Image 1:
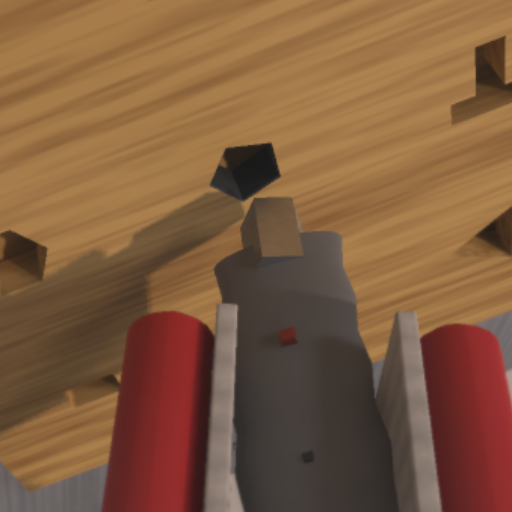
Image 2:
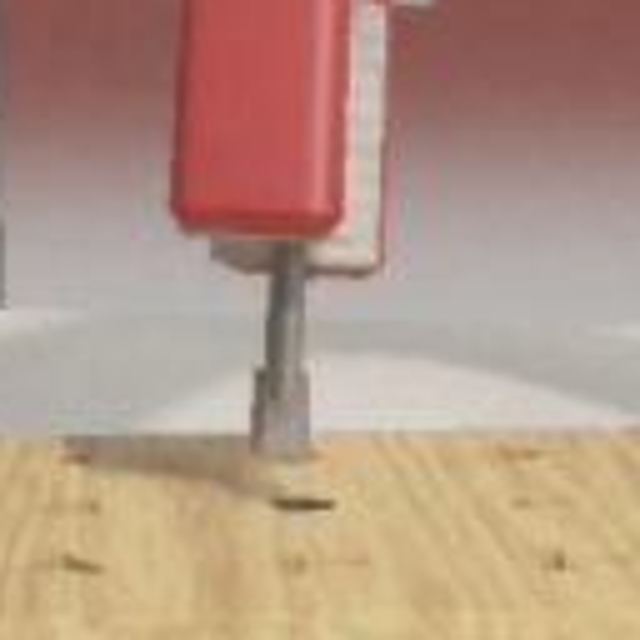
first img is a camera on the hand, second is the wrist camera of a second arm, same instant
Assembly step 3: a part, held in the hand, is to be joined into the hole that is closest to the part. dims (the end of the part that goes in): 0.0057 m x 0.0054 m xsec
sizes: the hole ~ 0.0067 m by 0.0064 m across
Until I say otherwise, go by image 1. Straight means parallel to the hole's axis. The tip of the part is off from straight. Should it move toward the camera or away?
toward

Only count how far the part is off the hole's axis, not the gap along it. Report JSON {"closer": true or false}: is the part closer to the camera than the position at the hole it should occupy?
{"closer": false}

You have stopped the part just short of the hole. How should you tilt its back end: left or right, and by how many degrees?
Right, 9°

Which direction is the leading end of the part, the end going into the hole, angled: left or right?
right

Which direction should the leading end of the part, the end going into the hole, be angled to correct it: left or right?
left
